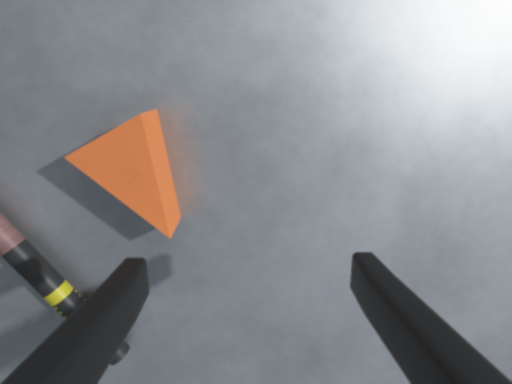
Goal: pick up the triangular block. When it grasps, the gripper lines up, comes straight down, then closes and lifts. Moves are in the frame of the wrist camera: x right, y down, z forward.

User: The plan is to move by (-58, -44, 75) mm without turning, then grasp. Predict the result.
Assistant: It's held firmly, and lifts cleanly.
